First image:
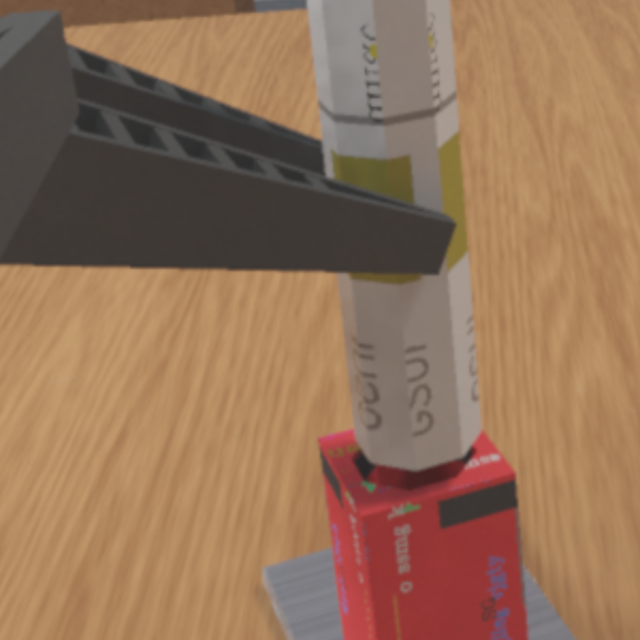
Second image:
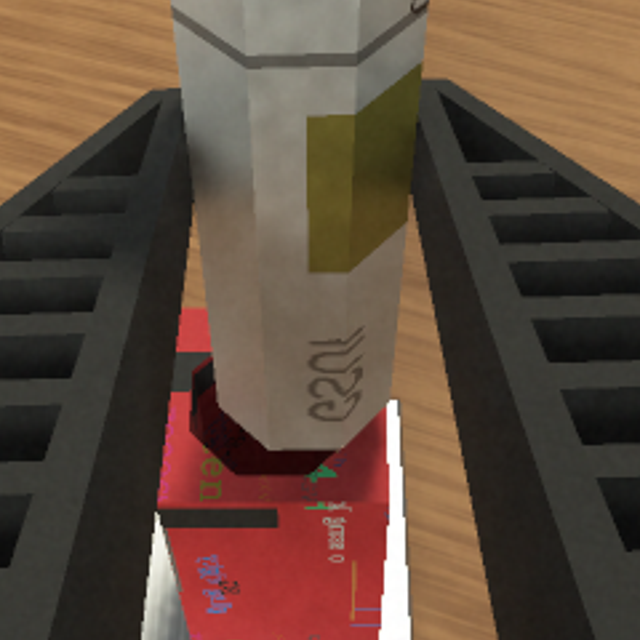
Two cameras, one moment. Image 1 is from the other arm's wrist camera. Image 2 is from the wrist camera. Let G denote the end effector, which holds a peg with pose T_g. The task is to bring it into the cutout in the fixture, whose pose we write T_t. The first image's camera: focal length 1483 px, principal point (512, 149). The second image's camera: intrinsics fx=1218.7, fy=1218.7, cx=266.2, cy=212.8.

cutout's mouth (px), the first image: (414, 454)
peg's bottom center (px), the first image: (418, 435)
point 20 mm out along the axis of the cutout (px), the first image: (404, 361)
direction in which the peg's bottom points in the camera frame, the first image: [0.06, 0.93, 0.36]
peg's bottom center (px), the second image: (303, 373)
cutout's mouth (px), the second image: (274, 399)
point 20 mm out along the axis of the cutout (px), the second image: (267, 315)
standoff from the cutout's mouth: 6.4 mm
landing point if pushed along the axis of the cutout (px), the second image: (304, 398)
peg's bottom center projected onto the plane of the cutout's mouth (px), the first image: (421, 464)

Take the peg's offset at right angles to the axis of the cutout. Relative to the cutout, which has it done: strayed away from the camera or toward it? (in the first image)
toward

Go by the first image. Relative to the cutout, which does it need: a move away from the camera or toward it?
away

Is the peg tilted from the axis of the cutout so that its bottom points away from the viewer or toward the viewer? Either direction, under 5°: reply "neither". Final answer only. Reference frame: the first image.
neither

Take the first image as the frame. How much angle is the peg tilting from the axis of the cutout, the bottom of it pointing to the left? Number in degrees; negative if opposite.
0.4
